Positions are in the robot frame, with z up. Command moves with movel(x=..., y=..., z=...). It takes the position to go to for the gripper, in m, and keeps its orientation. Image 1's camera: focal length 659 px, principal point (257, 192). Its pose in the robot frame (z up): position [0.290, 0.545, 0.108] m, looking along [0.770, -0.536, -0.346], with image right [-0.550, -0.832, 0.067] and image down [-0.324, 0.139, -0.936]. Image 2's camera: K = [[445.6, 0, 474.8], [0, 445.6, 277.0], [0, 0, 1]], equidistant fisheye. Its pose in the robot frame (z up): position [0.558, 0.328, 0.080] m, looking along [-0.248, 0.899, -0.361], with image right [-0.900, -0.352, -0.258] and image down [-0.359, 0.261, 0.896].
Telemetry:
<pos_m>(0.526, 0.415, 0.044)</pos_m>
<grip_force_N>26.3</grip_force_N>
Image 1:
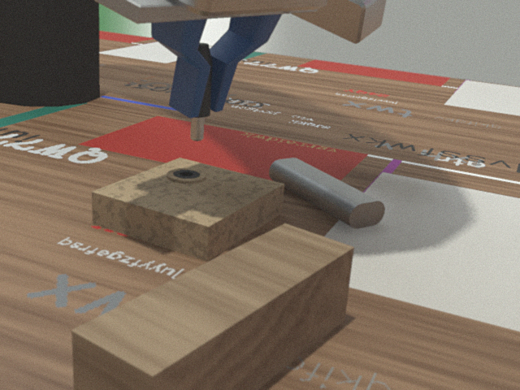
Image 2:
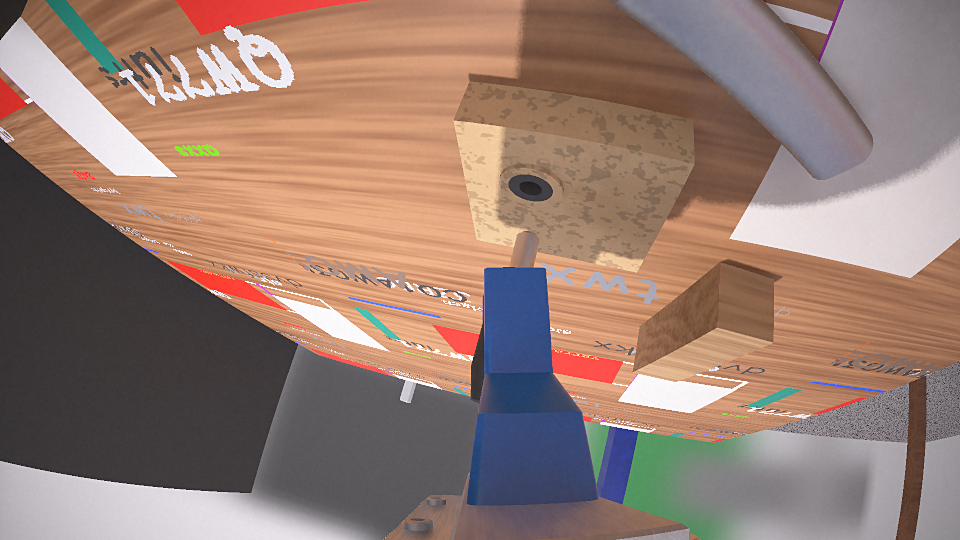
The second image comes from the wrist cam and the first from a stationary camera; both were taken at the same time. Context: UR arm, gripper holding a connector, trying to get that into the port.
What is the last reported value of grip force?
26.3 N
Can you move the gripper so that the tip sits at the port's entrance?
movel(x=0.527, y=0.419, z=0.029)
